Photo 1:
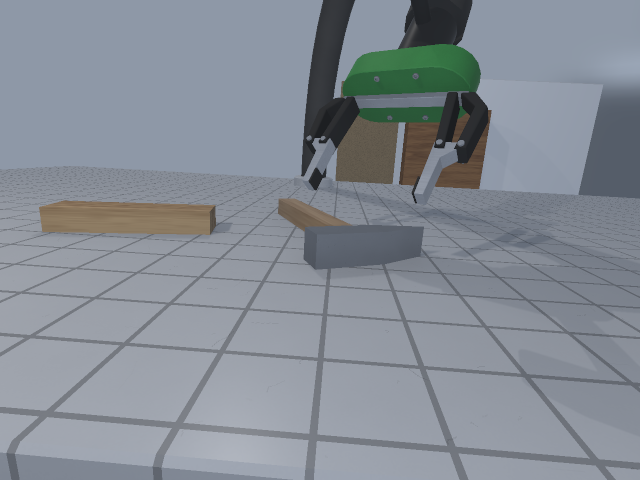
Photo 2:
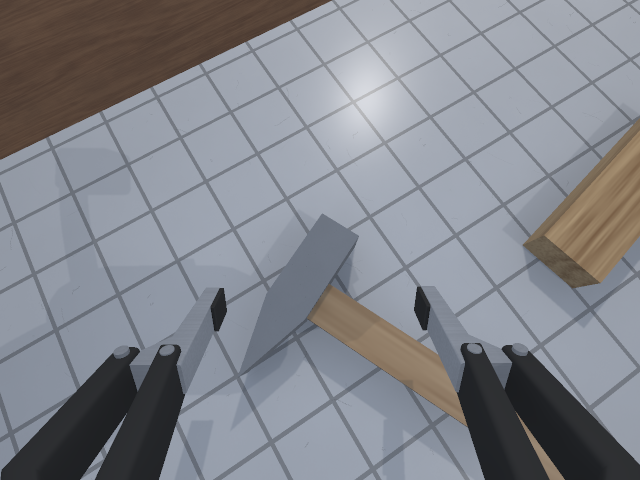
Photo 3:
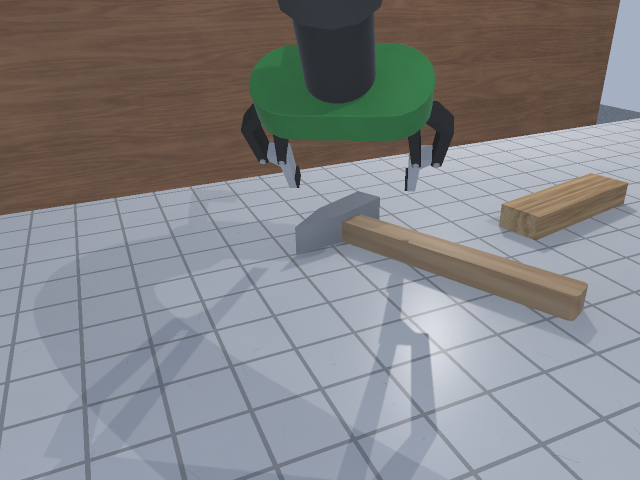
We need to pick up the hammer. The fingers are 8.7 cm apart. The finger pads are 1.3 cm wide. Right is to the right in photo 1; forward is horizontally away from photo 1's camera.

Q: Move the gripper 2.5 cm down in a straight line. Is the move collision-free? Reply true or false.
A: true
